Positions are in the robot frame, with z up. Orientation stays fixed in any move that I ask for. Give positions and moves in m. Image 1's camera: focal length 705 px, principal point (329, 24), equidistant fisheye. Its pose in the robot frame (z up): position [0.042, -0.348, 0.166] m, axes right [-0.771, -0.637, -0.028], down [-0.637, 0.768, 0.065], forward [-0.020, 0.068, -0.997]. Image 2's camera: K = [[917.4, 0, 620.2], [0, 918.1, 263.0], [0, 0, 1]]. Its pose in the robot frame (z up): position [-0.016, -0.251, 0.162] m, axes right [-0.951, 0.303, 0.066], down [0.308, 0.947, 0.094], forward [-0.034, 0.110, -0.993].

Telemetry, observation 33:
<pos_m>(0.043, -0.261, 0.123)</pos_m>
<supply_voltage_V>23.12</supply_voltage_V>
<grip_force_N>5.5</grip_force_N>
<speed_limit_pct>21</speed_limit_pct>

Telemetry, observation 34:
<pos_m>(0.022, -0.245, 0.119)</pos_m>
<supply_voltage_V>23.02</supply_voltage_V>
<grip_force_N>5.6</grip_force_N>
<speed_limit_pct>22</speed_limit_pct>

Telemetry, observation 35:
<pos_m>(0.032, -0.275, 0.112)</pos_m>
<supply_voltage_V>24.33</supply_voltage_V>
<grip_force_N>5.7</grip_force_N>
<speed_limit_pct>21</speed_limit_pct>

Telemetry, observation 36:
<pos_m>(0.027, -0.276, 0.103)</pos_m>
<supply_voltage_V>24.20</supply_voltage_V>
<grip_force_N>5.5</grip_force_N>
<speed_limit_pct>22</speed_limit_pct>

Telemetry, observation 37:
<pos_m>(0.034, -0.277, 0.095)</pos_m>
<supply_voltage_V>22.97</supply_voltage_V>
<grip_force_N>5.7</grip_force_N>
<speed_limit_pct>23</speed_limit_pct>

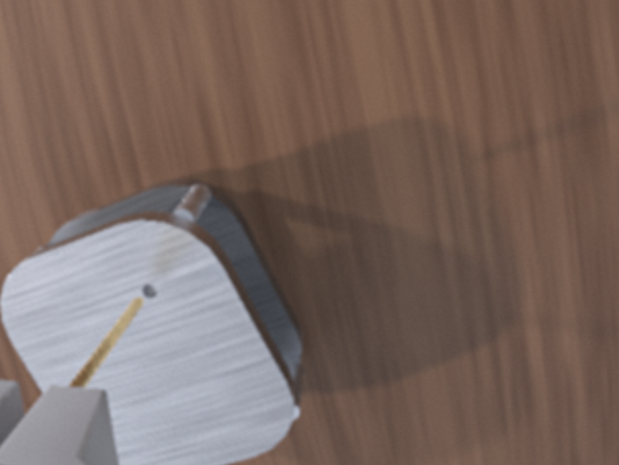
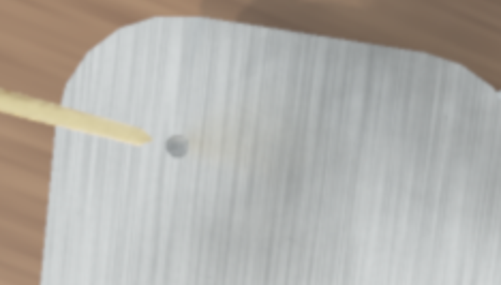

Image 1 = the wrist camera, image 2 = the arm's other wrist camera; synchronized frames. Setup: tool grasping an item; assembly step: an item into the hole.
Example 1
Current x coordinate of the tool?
0.034 m

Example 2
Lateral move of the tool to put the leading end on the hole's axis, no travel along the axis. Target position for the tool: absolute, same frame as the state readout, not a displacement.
(0.033, -0.276, 0.095)

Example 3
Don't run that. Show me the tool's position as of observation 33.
(0.043, -0.261, 0.123)
